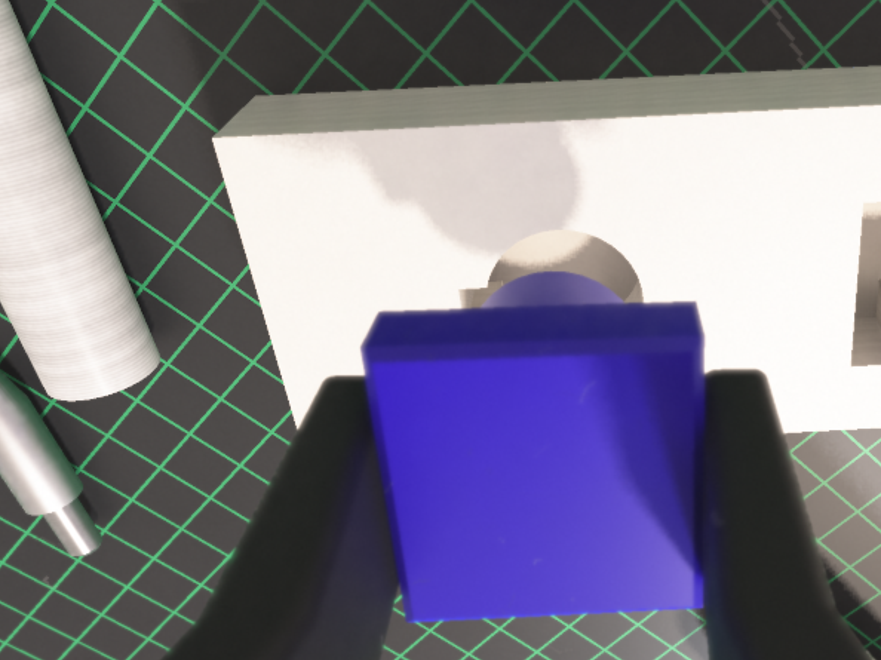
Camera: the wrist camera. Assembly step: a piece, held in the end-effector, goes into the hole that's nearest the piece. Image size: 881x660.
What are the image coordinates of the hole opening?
(565, 303)

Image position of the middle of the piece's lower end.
(556, 352)

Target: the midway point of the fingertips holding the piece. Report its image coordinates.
(551, 449)

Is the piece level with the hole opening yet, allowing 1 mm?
no

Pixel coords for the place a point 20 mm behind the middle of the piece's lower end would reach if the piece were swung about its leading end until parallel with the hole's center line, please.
(546, 452)

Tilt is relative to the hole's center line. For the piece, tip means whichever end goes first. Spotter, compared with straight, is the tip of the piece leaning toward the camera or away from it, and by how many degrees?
Away from the camera, 6°

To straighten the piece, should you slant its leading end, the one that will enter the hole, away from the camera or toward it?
toward

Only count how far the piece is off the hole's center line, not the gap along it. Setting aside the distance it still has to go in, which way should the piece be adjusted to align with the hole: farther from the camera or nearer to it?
Farther

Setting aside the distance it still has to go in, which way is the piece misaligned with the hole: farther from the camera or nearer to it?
Nearer

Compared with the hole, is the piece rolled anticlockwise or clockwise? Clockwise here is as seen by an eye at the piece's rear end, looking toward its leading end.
clockwise

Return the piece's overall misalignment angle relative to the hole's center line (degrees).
6
